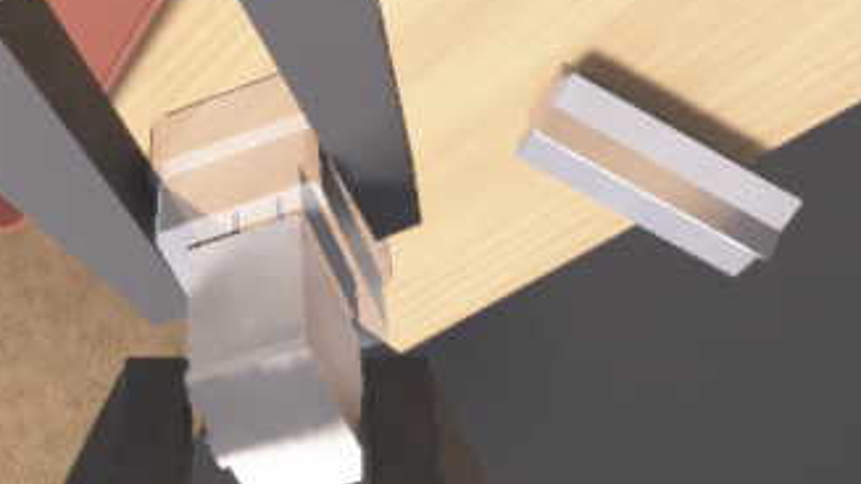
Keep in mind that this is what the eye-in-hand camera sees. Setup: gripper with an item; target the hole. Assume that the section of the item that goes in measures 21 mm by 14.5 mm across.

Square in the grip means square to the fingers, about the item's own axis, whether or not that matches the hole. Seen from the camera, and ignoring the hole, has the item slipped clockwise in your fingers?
No
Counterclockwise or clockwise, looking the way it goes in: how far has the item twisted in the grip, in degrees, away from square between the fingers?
counterclockwise, 21.9 degrees
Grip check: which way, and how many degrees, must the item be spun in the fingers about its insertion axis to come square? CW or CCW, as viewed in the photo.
CW 21.9°
